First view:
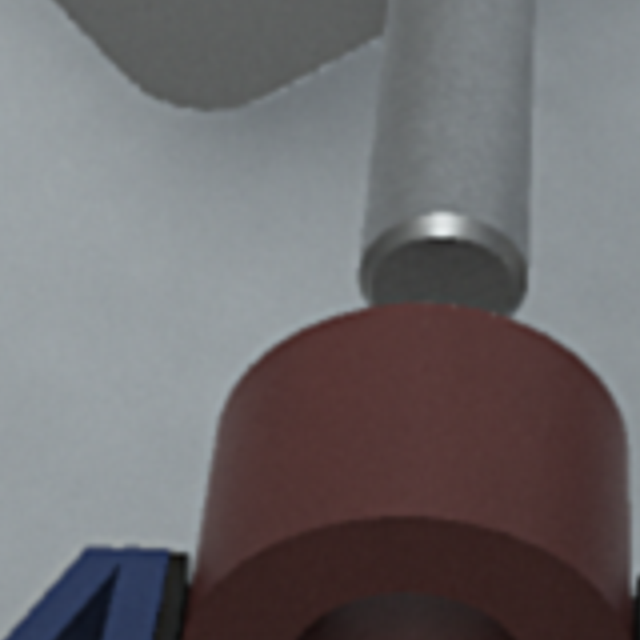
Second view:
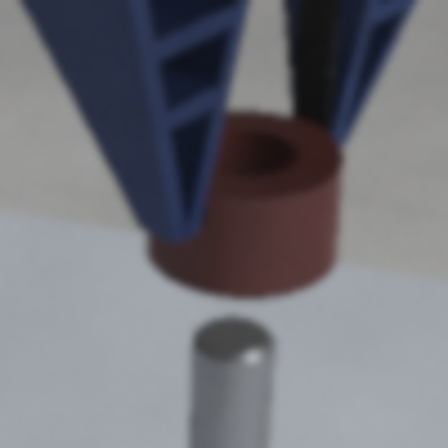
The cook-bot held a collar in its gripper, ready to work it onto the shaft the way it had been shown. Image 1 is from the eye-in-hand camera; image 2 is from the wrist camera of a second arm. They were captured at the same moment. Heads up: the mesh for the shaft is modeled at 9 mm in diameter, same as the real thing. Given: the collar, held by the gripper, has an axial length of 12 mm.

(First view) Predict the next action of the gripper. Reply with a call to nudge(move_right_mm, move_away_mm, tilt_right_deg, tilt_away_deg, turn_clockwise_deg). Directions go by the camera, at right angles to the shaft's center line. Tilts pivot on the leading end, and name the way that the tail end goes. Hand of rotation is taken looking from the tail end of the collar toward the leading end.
nudge(0.5, 0.2, 0, 0, 0)
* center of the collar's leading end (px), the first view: x=422, y=451
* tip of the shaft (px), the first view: x=442, y=289
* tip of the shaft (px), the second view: x=234, y=334
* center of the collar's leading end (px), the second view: x=241, y=251
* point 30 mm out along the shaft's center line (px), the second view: x=243, y=76
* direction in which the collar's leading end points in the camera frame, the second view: [0.04, 0.81, 0.59]
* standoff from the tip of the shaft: 10.0 mm
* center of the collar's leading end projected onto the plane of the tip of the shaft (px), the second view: x=238, y=333
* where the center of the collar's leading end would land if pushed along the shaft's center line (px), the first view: x=434, y=286
